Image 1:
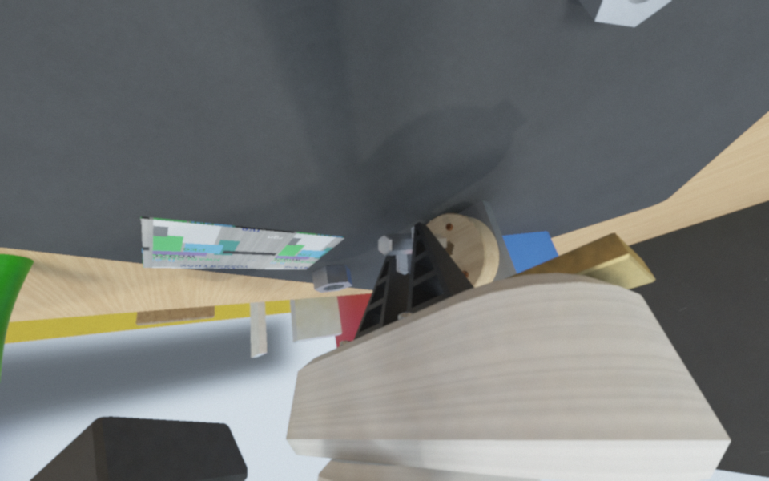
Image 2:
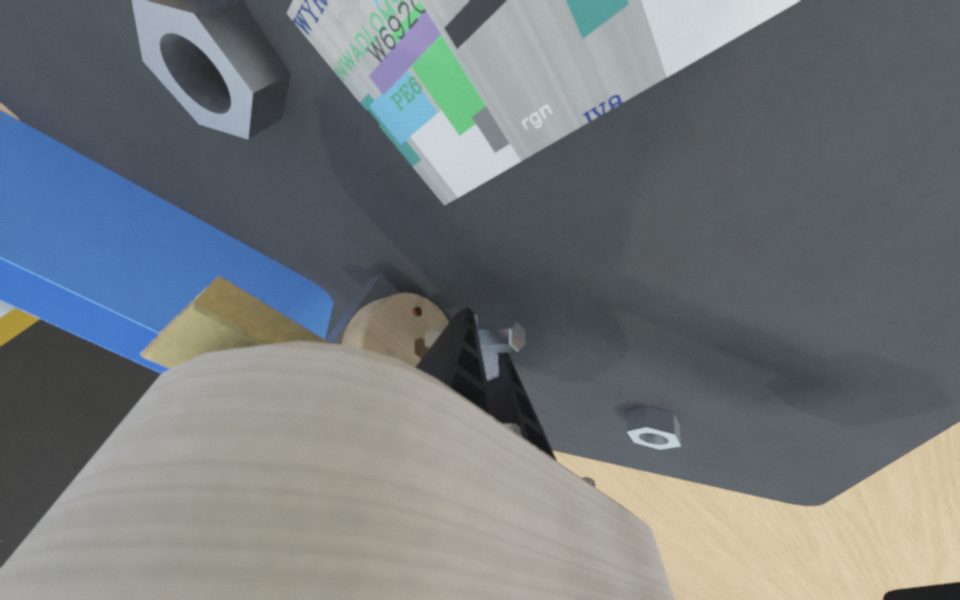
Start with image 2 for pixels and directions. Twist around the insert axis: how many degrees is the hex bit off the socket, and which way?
4.9°, counterclockwise
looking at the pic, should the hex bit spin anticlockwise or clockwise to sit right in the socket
clockwise
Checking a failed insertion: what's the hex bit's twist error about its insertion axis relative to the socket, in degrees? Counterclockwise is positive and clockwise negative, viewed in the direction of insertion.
4.9°
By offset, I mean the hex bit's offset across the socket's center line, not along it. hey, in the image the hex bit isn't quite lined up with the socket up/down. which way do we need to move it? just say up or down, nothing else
down
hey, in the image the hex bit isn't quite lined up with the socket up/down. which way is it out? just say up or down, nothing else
up
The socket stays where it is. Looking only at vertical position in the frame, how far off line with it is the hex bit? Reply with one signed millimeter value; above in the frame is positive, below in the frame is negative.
+2.6 mm
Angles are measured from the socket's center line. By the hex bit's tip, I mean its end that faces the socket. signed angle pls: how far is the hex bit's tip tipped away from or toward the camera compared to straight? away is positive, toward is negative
+4.3°
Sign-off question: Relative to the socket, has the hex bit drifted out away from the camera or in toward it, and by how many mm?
Out away from the camera, 2.2 mm
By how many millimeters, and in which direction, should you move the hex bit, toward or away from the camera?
2.2 mm toward the camera
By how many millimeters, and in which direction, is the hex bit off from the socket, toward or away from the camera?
2.2 mm away from the camera
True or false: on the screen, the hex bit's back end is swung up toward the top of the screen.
False
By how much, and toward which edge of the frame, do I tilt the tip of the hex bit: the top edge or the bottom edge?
5.4° toward the bottom edge
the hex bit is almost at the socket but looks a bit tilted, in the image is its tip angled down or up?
its tip is angled up.
